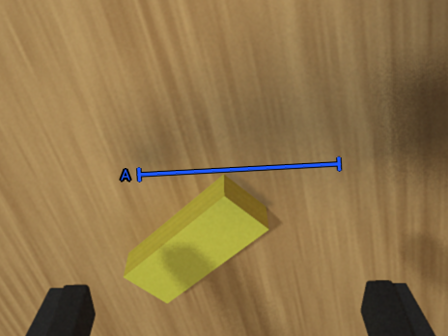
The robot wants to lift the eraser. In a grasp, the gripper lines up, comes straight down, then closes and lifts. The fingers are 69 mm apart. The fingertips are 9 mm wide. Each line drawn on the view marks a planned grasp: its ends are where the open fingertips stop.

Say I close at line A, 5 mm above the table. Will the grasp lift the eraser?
No
